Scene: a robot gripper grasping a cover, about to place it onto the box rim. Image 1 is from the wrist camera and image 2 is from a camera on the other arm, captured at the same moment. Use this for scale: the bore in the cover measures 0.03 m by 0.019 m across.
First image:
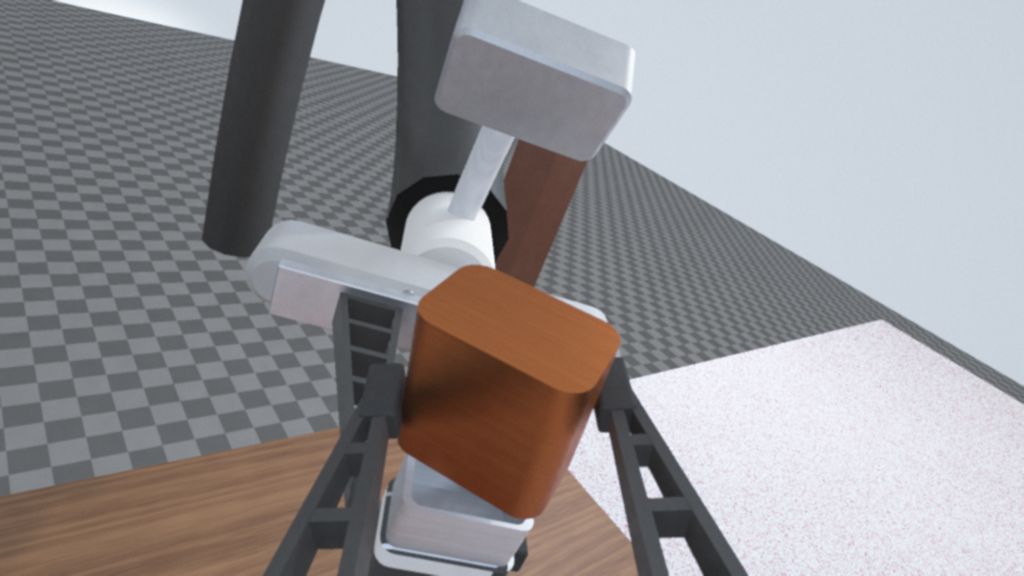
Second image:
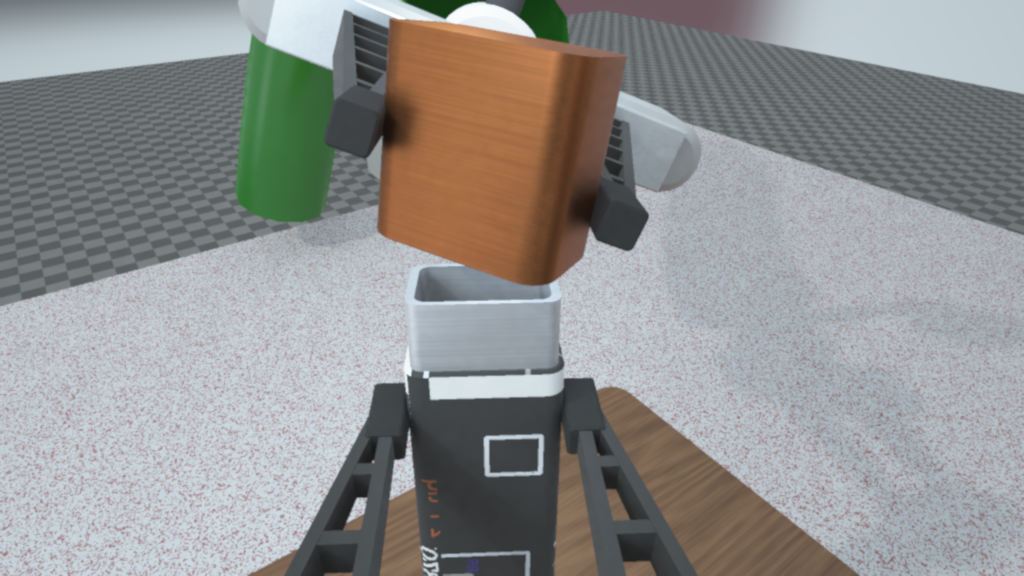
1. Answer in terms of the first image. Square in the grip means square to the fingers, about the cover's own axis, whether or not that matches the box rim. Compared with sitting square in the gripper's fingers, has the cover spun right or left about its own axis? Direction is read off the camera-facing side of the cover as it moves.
Left

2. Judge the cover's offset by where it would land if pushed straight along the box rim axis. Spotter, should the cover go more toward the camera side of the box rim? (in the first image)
Yes

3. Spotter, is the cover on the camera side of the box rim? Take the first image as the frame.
No

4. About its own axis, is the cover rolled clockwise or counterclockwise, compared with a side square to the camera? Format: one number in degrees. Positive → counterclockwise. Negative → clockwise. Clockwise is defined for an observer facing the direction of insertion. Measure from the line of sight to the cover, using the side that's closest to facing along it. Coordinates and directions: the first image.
-17

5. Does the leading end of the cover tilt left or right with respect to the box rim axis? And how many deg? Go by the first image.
Right, 8°

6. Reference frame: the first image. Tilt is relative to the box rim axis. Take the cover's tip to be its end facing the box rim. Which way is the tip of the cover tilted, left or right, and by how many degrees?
Right, 8 degrees

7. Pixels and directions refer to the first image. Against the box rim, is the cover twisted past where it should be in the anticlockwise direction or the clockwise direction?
clockwise

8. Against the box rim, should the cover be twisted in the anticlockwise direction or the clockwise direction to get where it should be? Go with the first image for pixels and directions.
anticlockwise

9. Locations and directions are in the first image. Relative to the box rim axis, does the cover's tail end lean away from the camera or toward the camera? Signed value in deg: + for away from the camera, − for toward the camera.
-3

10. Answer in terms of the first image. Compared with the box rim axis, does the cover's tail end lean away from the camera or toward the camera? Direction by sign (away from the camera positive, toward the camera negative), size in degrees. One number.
-3

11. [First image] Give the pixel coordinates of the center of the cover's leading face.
(484, 447)

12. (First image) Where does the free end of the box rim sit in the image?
(470, 484)

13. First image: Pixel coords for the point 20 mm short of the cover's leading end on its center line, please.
(504, 379)

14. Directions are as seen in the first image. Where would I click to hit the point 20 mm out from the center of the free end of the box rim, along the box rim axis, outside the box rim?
(502, 423)

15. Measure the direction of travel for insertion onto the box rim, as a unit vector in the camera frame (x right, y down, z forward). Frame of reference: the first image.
[-0.35, 0.78, 0.53]

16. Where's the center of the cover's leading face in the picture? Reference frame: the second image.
(481, 241)

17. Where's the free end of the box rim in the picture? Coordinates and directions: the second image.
(482, 282)

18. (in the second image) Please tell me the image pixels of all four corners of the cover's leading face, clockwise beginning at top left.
(364, 231), (436, 203), (591, 251), (541, 293)

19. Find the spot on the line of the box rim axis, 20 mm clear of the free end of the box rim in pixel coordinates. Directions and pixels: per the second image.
(480, 180)

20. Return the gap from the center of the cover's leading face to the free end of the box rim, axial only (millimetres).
9.3 mm

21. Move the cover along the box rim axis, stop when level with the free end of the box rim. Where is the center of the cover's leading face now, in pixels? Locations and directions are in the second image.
(482, 288)

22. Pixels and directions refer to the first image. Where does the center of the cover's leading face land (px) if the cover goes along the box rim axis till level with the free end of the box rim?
(470, 474)
